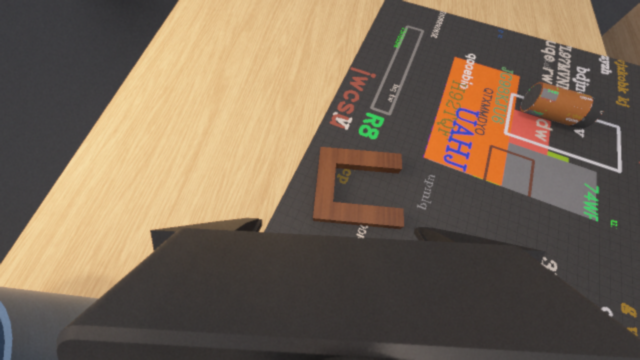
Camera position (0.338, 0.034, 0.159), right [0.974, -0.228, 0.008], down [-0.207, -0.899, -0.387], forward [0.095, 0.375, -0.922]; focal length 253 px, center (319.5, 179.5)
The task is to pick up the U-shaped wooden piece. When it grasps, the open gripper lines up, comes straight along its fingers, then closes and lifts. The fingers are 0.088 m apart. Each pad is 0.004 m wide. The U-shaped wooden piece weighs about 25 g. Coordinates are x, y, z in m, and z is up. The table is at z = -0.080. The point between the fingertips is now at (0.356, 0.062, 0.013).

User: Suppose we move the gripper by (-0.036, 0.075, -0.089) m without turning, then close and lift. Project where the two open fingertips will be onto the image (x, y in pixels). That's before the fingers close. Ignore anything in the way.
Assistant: (234, 178) and (321, 183)

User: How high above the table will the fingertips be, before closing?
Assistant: 0.004 m

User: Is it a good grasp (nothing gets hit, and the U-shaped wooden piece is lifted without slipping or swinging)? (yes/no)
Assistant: no

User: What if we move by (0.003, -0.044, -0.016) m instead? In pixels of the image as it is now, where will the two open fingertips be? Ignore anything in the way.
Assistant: (284, 299) and (437, 308)

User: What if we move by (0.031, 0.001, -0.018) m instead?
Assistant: (314, 216) and (447, 223)
